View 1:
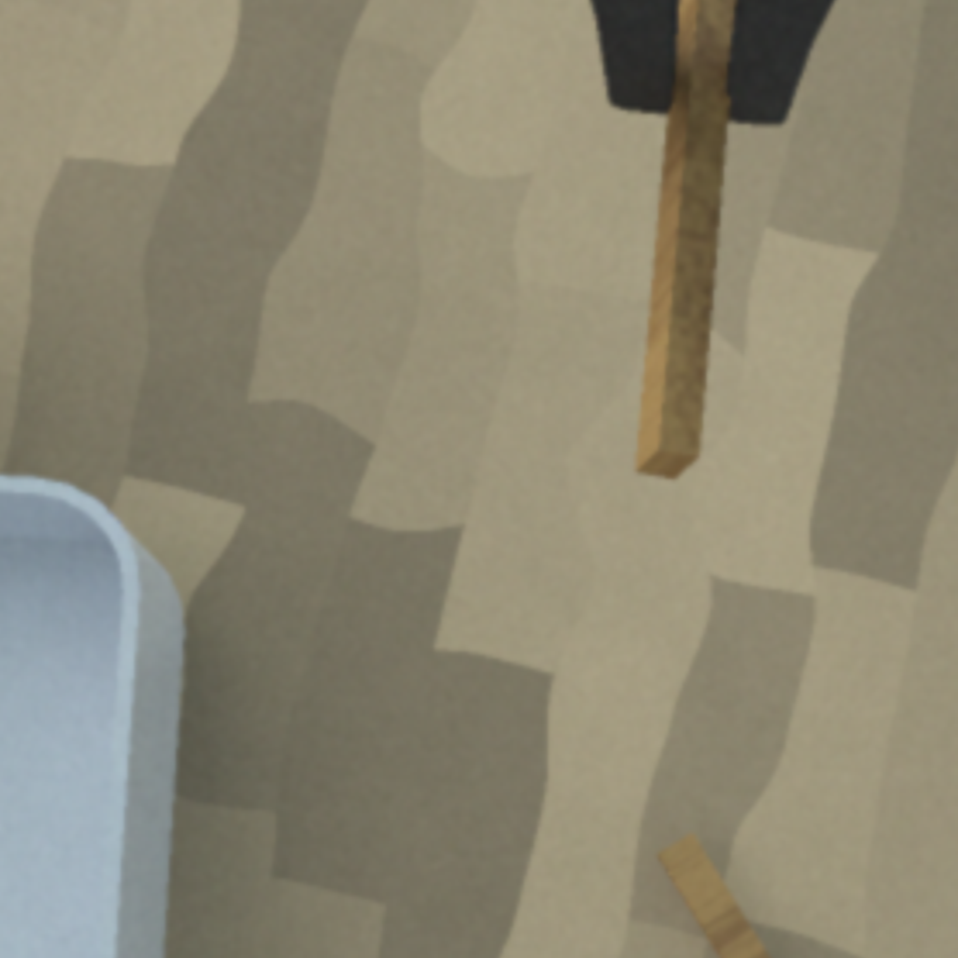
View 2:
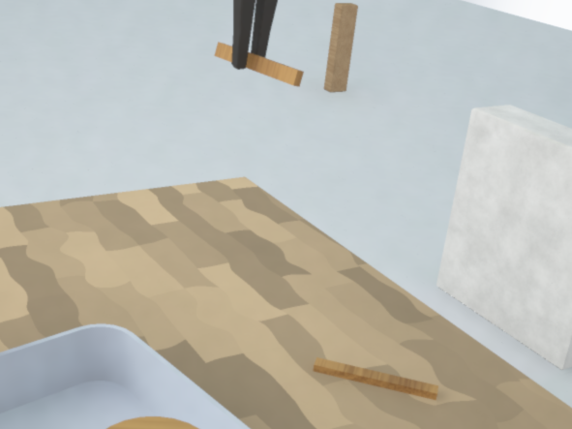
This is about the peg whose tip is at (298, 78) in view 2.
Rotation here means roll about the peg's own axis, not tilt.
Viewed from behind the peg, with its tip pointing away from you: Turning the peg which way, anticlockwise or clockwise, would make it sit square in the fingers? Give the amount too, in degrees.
clockwise, 16.3 degrees
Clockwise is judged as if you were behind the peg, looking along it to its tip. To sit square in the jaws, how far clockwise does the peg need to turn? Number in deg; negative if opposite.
16.3
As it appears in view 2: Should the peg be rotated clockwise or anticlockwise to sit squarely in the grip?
anticlockwise
